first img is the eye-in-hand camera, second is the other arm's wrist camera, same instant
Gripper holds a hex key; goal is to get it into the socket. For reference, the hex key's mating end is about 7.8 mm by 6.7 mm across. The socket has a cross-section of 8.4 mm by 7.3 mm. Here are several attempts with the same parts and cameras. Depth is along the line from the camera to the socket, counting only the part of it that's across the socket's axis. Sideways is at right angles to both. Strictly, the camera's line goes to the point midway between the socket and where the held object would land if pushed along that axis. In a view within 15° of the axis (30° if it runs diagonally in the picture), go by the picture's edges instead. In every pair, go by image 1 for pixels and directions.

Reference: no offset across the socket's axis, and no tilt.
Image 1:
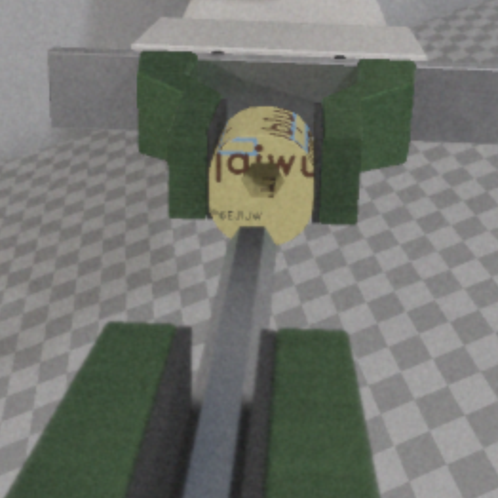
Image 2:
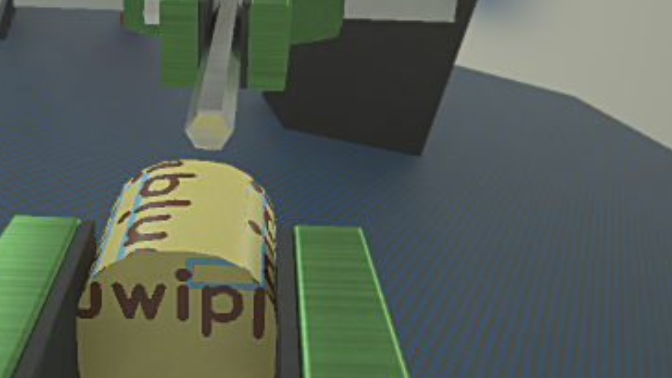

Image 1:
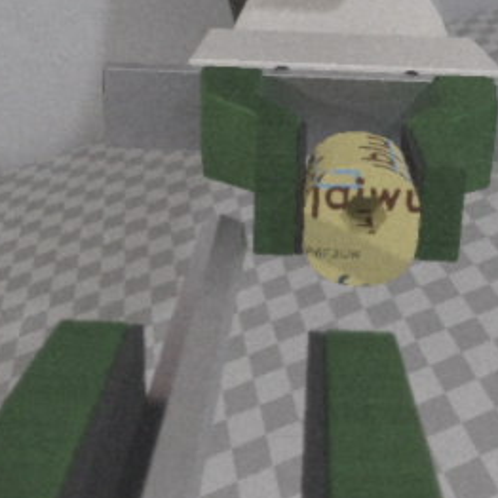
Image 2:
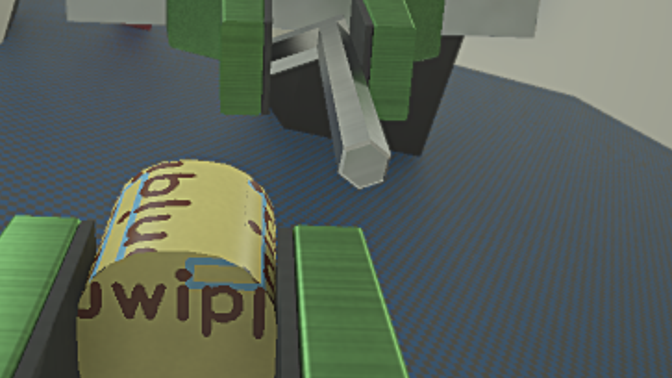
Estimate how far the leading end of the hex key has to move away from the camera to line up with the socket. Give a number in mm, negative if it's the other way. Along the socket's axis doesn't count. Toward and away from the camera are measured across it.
2
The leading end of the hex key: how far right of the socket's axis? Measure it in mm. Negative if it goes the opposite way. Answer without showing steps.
-23

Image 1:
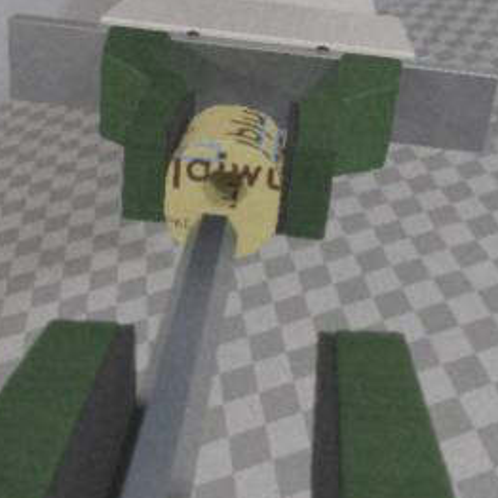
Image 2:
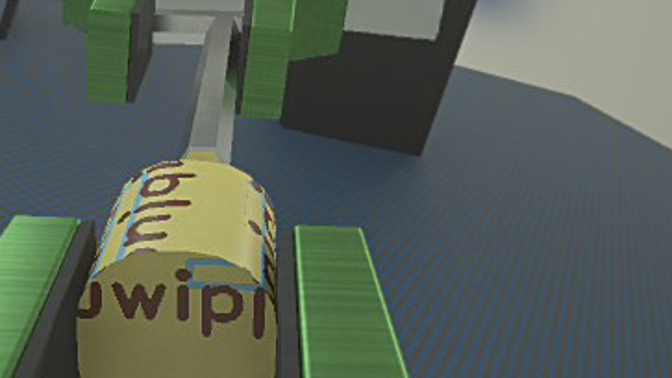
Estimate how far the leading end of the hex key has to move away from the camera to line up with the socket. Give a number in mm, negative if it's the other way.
0
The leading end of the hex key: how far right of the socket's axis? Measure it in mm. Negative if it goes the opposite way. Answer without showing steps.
0

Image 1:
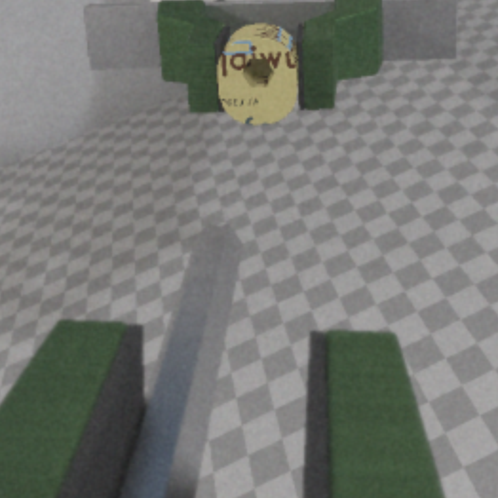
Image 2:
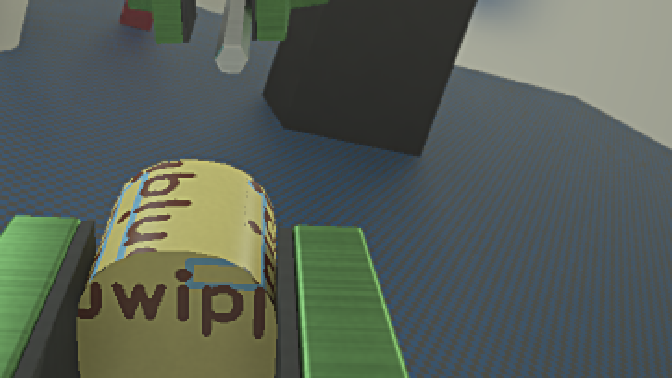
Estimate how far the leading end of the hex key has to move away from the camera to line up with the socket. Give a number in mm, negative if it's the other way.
-8

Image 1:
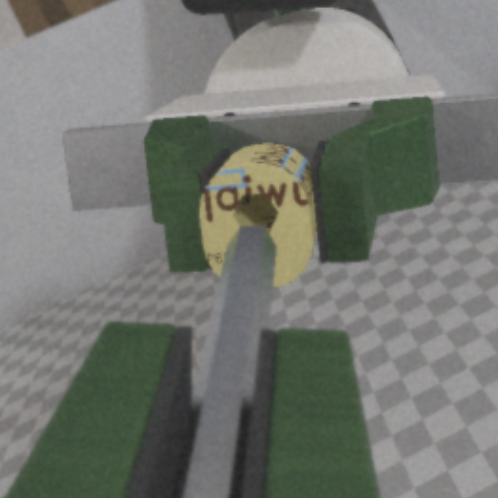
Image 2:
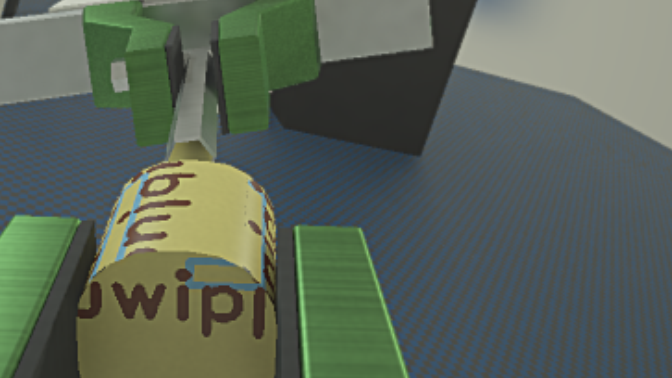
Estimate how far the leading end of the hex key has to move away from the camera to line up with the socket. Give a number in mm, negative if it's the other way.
1
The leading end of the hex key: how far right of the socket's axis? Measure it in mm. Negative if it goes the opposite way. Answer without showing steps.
2
